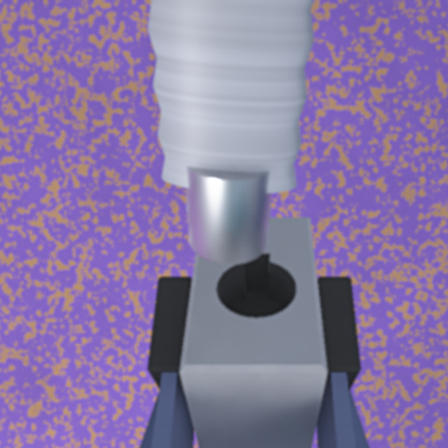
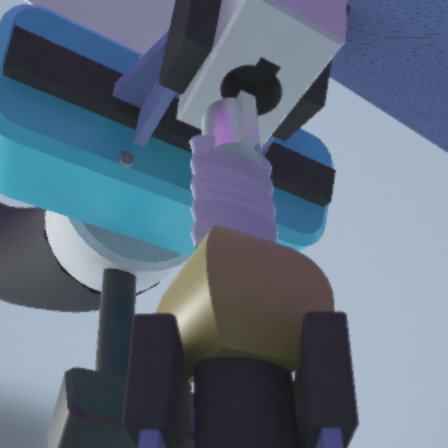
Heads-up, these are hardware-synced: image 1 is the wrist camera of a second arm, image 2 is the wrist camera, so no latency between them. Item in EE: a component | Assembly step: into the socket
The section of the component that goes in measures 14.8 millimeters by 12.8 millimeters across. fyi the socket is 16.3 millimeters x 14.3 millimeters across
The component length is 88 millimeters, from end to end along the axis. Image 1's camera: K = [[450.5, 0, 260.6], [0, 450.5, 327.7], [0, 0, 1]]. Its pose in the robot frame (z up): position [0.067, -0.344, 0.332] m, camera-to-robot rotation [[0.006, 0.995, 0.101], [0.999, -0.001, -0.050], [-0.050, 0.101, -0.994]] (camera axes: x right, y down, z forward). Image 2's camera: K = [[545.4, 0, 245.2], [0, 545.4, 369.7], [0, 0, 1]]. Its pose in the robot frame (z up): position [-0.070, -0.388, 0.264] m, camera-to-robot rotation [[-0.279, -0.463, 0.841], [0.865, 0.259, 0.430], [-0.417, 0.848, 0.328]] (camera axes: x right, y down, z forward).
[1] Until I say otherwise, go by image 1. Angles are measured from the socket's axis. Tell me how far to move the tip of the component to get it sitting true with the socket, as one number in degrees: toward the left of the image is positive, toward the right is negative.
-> -4°

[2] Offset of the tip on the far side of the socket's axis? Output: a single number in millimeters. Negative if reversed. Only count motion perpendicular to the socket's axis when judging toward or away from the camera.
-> -0.2

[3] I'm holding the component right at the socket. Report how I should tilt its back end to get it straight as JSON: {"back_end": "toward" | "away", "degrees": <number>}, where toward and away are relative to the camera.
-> {"back_end": "toward", "degrees": 8}

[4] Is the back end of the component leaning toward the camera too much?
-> No

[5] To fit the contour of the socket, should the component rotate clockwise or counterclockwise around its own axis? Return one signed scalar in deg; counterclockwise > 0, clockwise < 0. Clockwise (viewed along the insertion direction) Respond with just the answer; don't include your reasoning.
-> 1
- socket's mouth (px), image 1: (256,287)
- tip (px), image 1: (228,242)
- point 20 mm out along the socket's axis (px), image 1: (255,192)
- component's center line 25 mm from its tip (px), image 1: (230,71)
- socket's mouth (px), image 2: (251,91)
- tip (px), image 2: (230,121)
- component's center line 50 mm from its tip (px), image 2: (240,310)
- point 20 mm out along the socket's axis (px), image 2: (245,160)
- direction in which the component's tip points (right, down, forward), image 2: [-0.05, -0.90, 0.43]
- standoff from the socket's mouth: 10.8 mm
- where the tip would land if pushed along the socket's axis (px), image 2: (233,85)
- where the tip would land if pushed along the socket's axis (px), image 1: (232,289)

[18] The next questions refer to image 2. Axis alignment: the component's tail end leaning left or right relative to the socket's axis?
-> right

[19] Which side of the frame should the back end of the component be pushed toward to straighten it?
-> Left

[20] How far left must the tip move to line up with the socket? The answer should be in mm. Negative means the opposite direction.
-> -4.3

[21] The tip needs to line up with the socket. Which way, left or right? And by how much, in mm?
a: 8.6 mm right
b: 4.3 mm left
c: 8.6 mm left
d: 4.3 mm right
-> d
